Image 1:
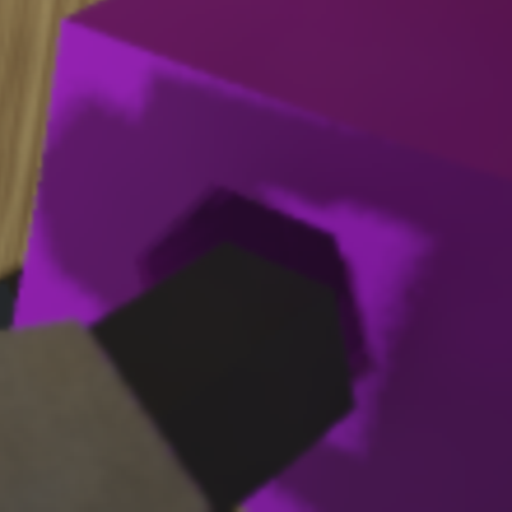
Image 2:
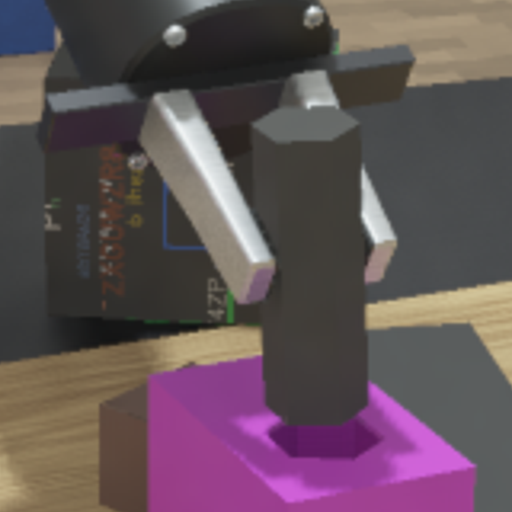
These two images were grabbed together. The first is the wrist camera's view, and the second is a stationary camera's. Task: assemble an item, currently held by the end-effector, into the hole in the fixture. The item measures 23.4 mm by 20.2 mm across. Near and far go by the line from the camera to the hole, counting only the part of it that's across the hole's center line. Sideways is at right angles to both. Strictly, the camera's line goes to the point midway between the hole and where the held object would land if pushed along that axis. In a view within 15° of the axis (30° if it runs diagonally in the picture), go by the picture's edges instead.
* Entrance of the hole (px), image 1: (246, 311)
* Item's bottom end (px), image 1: (249, 357)
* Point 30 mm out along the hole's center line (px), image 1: (30, 468)
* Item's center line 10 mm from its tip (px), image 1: (183, 404)
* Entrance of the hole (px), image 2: (324, 435)
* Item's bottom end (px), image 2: (316, 405)
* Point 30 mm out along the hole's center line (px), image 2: (327, 310)
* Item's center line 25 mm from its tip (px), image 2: (312, 303)
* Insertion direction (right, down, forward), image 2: [0.02, 0.94, 0.35]
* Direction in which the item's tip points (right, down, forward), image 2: [0.08, 0.92, 0.38]
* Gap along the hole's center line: 5.6 mm
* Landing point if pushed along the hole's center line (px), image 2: (316, 427)
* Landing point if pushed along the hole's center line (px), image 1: (283, 329)
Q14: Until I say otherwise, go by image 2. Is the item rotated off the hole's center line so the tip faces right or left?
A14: Right
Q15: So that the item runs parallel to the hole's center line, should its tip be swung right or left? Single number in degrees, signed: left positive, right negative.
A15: 3
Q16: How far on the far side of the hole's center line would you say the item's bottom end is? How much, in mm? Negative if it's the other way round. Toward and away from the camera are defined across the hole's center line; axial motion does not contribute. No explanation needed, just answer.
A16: 3.9
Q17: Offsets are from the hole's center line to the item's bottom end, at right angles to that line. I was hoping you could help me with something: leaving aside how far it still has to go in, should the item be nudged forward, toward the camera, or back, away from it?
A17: forward
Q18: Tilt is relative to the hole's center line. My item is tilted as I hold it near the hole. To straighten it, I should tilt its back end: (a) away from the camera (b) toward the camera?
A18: a
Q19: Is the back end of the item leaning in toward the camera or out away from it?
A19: toward
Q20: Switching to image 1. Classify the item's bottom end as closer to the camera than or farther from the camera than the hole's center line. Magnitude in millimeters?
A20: 2.0 mm closer
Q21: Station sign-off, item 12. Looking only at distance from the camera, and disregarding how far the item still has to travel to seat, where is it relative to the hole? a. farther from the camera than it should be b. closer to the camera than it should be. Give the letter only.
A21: b
